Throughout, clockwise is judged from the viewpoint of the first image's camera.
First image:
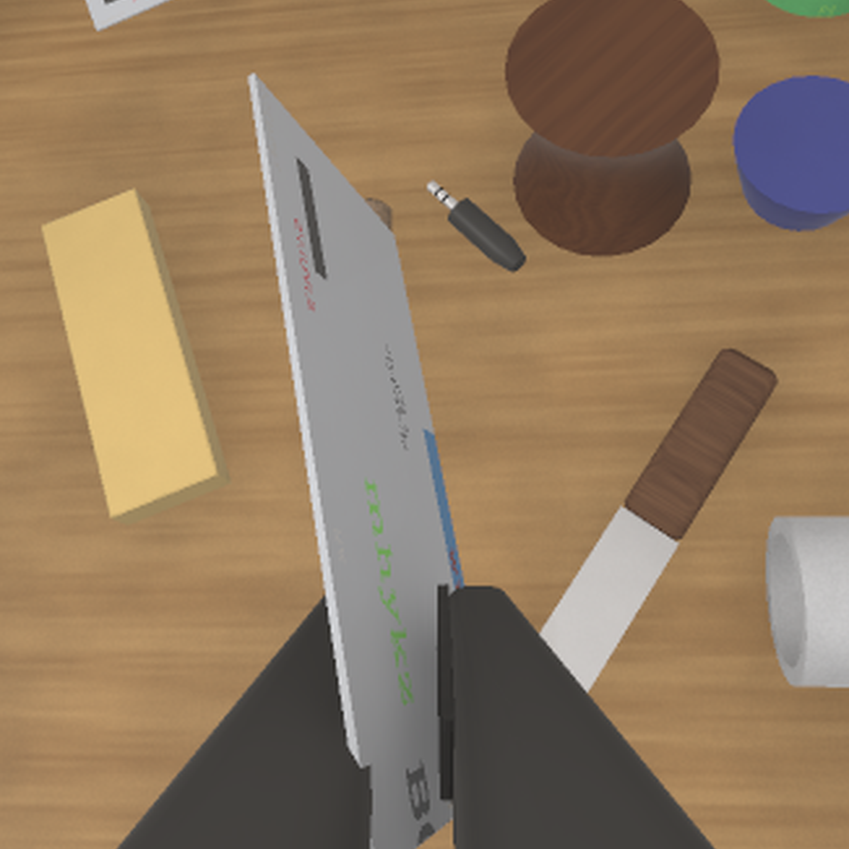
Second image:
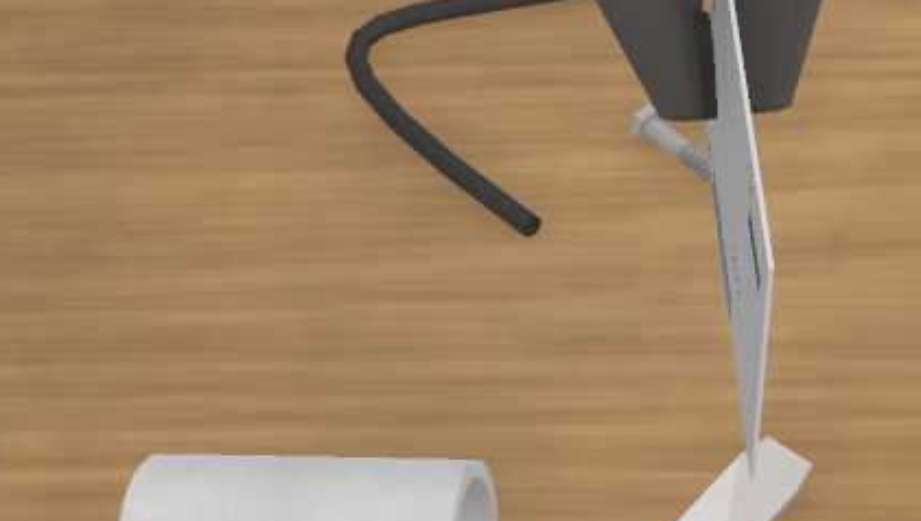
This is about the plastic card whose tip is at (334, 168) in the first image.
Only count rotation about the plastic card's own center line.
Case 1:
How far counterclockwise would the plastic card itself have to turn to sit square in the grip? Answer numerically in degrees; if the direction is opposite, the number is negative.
-17
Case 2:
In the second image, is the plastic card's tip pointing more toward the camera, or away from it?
Toward
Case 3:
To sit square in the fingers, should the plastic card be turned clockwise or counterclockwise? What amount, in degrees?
Clockwise, 17 degrees
